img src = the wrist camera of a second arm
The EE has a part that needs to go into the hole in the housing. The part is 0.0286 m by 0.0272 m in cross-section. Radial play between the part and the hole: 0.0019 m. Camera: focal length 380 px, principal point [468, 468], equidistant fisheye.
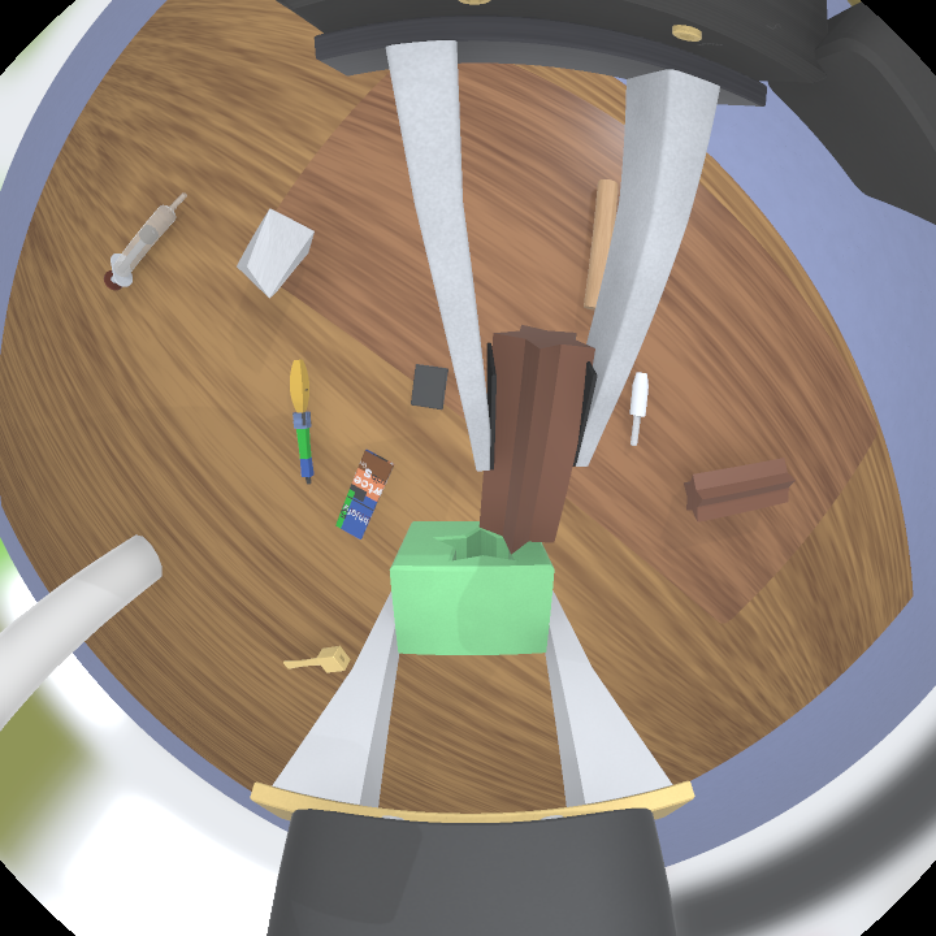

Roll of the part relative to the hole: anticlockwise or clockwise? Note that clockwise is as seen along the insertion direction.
anticlockwise
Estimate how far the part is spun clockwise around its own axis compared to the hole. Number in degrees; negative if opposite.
-20.9
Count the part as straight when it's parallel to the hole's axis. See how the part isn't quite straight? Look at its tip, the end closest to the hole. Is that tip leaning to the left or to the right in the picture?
Left
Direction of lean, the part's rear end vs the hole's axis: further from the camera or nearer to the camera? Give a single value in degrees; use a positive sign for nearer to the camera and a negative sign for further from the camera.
22.9
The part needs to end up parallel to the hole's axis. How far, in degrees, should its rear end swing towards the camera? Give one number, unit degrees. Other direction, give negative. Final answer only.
-22.9
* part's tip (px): [518, 527]
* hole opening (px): [482, 543]
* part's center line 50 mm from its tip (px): [537, 405]
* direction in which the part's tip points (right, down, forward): [-0.04, 0.83, 0.55]
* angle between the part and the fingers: 14.8°
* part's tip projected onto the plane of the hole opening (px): [518, 542]
